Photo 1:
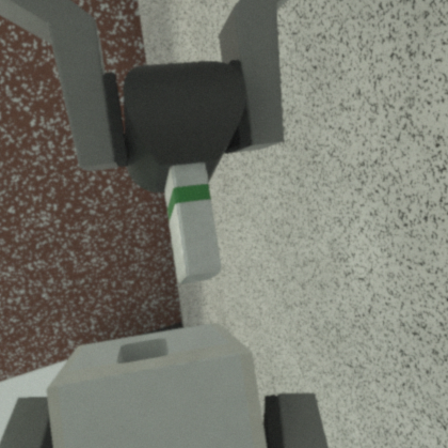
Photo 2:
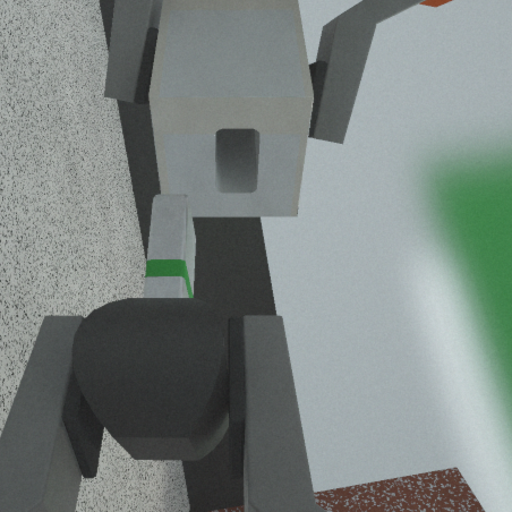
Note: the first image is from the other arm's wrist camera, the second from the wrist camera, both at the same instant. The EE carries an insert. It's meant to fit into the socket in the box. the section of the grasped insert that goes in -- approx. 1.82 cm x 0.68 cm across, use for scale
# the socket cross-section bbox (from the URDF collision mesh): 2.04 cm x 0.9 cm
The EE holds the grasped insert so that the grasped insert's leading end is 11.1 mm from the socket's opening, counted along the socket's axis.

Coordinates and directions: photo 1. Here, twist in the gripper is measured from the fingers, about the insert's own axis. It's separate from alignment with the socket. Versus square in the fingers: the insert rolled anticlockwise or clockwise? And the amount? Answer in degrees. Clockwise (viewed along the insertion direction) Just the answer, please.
anticlockwise, 2°
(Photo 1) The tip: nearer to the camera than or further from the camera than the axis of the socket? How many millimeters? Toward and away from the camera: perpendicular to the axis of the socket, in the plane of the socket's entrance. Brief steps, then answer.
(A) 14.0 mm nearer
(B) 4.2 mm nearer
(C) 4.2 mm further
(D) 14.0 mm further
Photo 1: tip at (198, 278), socket at (143, 349)
Photo 2: tip at (175, 216), socket at (237, 162)
Let g be the gap along the axis, d the offset away from photo 1's camera, and s the offset to the right in photo 1
s ≈ 12.2 mm
In photo 1 it looks 11.5 mm out along the axis: 0.99 g + 0.16 d - 0.01 s = 11.5
In photo 2 it looks 10.6 mm out along the axis: 0.75 g + 0.66 d - 0.04 s = 10.6
Solving: g = 11.1 mm, d = 4.2 mm
Answer: C
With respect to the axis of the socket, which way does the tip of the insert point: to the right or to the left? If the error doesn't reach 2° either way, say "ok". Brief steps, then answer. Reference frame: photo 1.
Tip at (198, 278)
30 mm back along its center line: (177, 133)
If it were straight, that would be at (177, 127)
The difference has a component of 0.2 px to the right
At about 4.94 px/mm, that's 0.2 / 4.94 = 0.0 mm
Its back end leans asin(0.0 / 30) = 0° that way
Answer: ok
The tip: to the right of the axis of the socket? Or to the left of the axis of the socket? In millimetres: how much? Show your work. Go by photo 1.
Tip at (198, 278), socket at (143, 349)
Gap along the axis ≈ 11.1 mm
Pushed straight in, it lands at (207, 335)
Its miss has a component of 65.0 px to the right
Scale that way ≈ 5.33 px/mm
Offset = 65.0 / 5.33 = 12.2 mm
Answer: right, 12.2 mm
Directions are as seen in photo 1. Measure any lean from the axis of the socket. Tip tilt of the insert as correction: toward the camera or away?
As correction, the tip should be tilted 7° away from the camera.
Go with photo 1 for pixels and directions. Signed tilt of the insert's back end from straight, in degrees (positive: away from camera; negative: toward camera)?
+7°
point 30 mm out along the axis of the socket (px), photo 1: (121, 188)
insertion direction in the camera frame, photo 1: [0.14, 0.99, -0.07]
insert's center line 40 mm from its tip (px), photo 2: (159, 446)
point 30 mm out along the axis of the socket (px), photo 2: (239, 294)
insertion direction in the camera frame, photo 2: [0.01, -0.68, 0.73]
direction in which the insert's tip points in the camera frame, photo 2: [0.02, -0.77, 0.63]
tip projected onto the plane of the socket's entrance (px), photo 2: (179, 174)
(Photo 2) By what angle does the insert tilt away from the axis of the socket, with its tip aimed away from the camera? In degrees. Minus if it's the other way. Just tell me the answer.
-7
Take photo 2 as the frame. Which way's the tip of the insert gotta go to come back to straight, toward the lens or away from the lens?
Away
